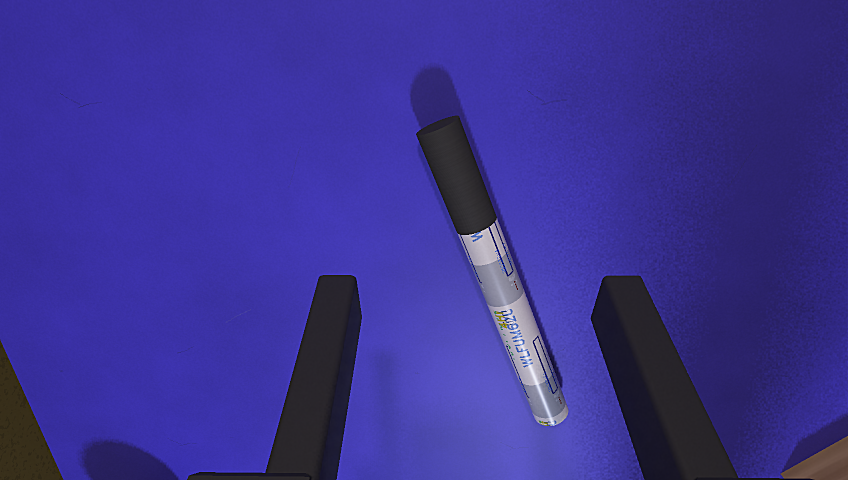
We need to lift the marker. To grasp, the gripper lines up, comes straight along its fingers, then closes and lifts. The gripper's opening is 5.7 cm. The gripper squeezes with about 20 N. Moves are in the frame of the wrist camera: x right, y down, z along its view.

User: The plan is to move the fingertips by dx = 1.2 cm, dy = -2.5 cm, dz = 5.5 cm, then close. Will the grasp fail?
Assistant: Yes

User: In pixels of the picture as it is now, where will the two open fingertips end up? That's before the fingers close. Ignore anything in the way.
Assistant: (414, 206) and (573, 206)
